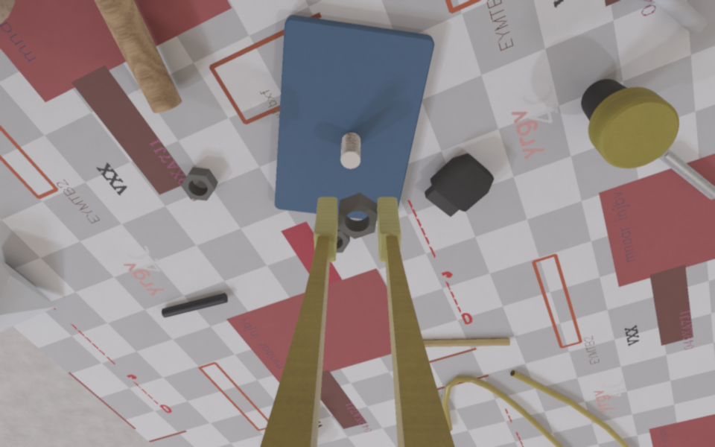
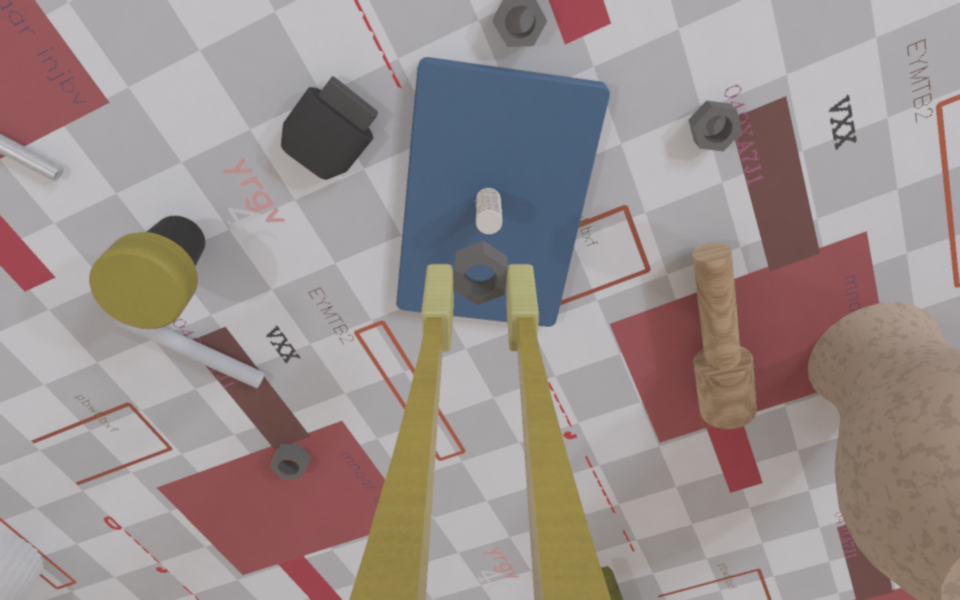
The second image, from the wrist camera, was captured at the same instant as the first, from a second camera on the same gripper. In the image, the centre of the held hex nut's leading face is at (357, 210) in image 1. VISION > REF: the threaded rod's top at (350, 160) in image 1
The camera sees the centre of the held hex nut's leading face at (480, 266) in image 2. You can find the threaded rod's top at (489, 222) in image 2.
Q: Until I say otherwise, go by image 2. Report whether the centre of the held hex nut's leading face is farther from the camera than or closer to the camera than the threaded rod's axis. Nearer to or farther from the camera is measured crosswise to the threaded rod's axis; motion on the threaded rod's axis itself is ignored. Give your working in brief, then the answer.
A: Image 2: leading end at (480, 266), threaded rod at (489, 222)
Image 1: leading end at (357, 210), threaded rod at (350, 160)
Let g be the gap along the axis, d the offset away from image 2's camera, and s the offset to the right in image 2
s ≈ -2.7 mm
In image 2 it looks 10.8 mm out along the axis: 0.43 g + 0.9 d + 0.01 s = 10.8
In image 1 it looks 17.0 mm out along the axis: 0.47 g - 0.88 d + 0.05 s = 17.0
Solving: g = 31.1 mm, d = -2.8 mm
Answer: Closer
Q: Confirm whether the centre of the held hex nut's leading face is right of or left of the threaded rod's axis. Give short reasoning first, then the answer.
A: Leading end at (480, 266), threaded rod at (489, 222)
Gap along the axis ≈ 31.2 mm
Pushed straight on, it lands at (479, 214)
Its miss has a component of 9.3 px left
Scale that way ≈ 3.43 px/mm
Offset = 9.3 / 3.43 = 2.7 mm
Answer: Left
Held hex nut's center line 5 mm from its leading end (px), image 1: (357, 218)
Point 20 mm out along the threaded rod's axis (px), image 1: (349, 186)
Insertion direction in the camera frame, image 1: [0.00, -0.58, 0.82]
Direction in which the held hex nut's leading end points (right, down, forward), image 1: [0.00, -0.58, 0.82]
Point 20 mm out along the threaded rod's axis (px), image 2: (490, 254)
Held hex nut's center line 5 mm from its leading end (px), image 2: (480, 276)
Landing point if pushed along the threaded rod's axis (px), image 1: (357, 166)
